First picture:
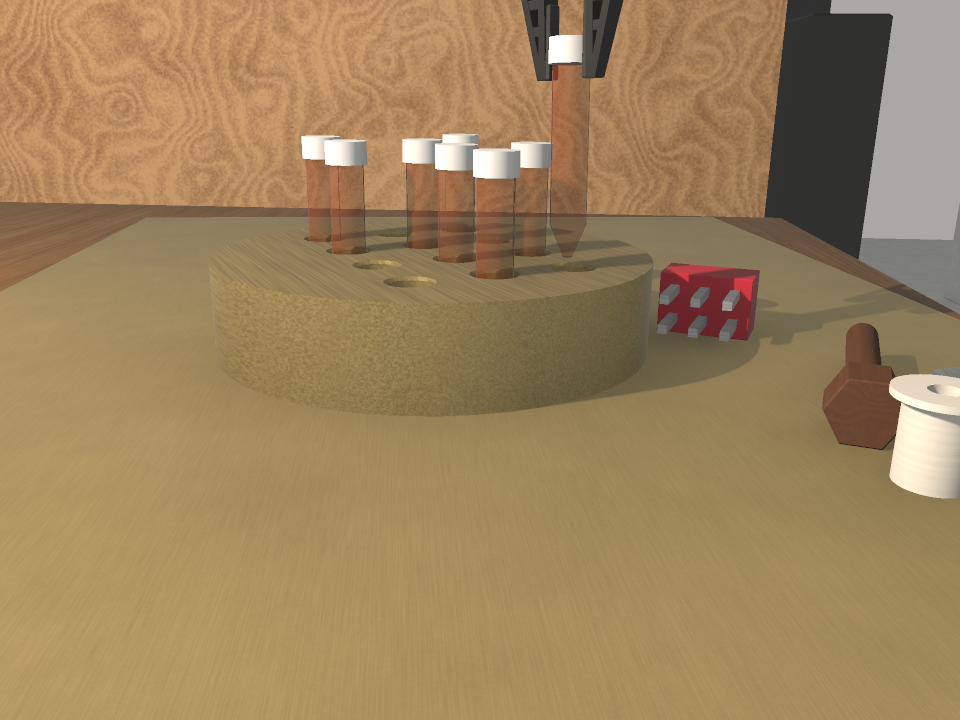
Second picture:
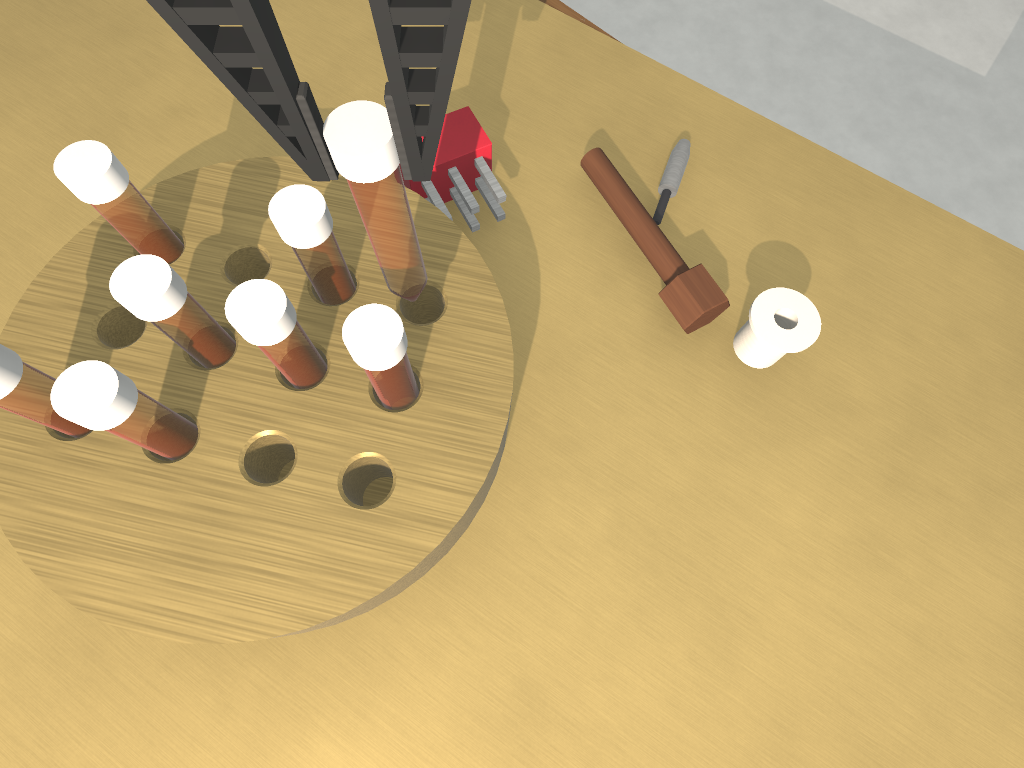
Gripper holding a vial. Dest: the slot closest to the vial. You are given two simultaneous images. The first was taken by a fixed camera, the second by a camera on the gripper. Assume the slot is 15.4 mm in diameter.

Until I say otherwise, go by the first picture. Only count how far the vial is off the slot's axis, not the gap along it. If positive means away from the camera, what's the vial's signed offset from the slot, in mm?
+2 mm

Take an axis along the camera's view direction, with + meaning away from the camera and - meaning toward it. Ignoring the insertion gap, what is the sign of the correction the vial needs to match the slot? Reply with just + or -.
-

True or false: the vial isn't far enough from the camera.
False

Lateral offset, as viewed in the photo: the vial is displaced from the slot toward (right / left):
Left

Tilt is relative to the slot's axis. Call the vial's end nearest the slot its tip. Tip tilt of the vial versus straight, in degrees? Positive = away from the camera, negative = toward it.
-2°

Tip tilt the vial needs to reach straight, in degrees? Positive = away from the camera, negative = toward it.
+2°

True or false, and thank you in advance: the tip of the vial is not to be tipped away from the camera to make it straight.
False
